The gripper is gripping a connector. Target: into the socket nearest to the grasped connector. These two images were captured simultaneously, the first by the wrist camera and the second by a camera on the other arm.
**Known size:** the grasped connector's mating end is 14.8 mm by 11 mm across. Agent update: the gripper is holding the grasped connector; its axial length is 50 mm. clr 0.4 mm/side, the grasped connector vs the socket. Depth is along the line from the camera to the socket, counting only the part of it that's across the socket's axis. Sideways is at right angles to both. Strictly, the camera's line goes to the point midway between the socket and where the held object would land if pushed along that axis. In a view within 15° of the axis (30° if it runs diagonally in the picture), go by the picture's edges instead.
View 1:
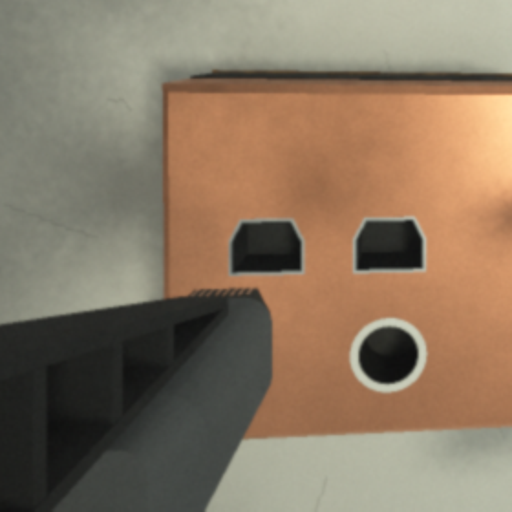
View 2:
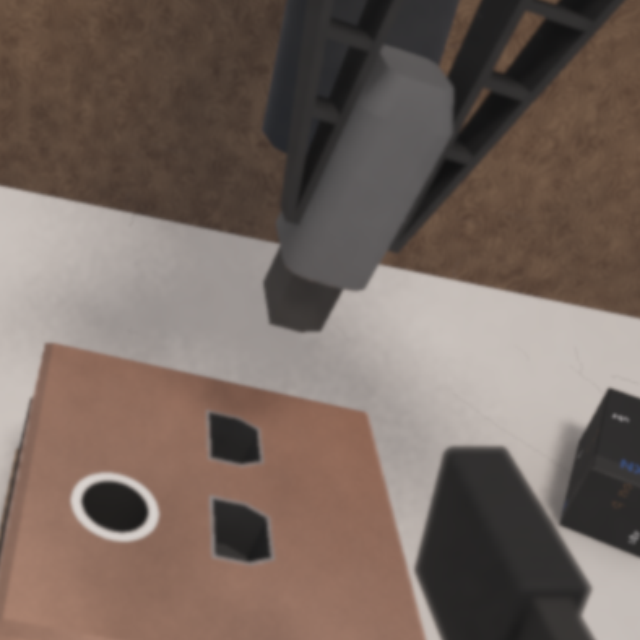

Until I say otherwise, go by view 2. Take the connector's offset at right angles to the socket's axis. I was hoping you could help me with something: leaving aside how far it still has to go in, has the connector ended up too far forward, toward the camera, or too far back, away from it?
forward

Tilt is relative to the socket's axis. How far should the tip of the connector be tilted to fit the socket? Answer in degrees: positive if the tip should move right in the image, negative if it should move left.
+3°

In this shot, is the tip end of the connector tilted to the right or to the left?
It's tilted to the left.
